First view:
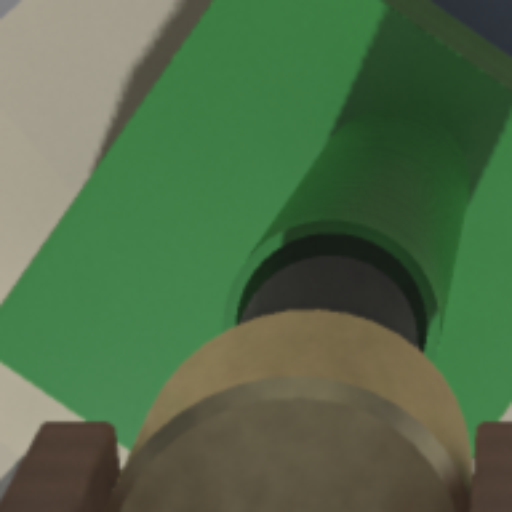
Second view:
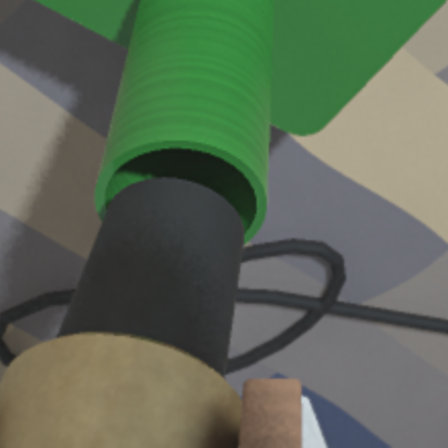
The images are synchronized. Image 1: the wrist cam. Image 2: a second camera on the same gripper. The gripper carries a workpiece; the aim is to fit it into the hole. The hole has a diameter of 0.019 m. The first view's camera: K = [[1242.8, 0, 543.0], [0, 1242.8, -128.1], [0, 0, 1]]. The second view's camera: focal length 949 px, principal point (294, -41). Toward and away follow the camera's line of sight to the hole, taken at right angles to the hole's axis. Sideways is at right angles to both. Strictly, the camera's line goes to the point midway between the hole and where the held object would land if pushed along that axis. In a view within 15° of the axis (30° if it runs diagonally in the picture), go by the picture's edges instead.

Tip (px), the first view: (327, 343)
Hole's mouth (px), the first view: (331, 327)
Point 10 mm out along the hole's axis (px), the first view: (312, 371)
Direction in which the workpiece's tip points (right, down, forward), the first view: [-0.10, -0.03, 0.99]
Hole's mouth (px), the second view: (181, 204)
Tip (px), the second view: (175, 228)
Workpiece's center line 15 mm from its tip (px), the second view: (146, 335)
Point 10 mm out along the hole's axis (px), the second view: (172, 269)
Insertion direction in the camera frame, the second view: [0.00, -0.54, 0.84]
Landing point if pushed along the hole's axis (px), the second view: (178, 204)
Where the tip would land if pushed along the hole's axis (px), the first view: (334, 327)
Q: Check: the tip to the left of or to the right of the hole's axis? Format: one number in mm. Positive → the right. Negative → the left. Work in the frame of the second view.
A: 0
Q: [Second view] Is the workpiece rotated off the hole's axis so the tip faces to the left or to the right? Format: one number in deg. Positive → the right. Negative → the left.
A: +6
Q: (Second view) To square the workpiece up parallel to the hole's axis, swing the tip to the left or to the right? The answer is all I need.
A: Left
